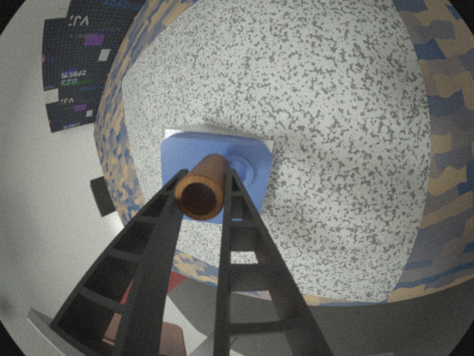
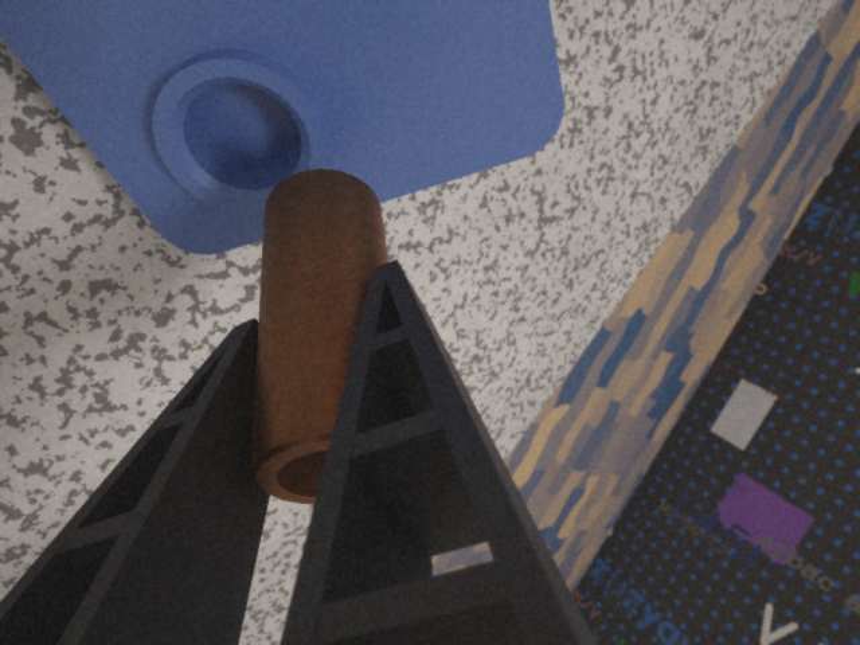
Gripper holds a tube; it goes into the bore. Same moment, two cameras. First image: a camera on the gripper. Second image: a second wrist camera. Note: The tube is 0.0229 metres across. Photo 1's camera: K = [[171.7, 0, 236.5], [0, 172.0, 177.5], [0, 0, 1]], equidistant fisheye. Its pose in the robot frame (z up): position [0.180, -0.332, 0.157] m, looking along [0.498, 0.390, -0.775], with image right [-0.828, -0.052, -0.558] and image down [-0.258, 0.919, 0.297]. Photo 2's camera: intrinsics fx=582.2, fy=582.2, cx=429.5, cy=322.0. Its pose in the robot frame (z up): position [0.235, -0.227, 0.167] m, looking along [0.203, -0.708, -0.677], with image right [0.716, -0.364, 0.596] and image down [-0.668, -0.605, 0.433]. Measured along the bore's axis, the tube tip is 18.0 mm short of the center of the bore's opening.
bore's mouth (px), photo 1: [232, 174]
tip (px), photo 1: [214, 168]
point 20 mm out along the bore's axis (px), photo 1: [232, 185]
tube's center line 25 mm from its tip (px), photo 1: [209, 179]
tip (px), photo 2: [324, 216]
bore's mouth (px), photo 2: [242, 144]
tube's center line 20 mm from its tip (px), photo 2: [327, 292]
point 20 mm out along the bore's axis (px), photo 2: [225, 197]
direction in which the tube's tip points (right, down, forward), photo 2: [-0.14, -0.78, 0.61]
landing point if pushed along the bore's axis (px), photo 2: [328, 169]
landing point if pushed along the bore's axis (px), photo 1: [217, 160]
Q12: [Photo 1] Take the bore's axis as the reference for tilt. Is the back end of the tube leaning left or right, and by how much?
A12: Left, 2°
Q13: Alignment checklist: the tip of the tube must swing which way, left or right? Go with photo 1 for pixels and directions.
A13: left
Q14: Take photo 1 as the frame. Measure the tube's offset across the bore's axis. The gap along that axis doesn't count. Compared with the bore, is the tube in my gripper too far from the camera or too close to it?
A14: It's too close to the camera.
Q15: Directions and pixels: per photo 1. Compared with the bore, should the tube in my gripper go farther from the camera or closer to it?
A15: It should go farther from the camera.
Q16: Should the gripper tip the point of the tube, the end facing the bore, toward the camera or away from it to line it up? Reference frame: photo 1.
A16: Toward the camera
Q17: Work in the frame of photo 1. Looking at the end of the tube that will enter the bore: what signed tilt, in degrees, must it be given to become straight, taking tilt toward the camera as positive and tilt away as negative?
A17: 8°
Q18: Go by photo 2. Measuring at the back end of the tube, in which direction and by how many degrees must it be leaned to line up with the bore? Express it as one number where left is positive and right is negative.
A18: +6°
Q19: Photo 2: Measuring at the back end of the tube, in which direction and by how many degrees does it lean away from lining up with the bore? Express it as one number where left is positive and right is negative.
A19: -6°
